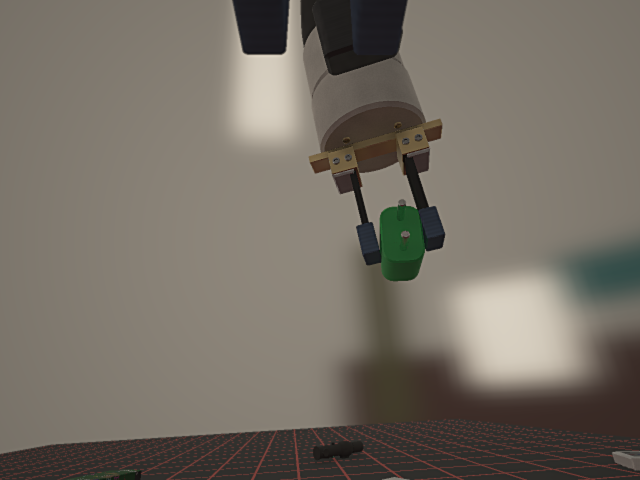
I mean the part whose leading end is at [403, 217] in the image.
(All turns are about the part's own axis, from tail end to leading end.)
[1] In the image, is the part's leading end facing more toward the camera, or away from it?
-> toward
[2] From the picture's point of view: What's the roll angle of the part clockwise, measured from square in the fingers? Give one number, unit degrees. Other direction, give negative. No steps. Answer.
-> +9
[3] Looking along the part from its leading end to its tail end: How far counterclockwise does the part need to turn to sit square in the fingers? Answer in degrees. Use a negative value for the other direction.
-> +9
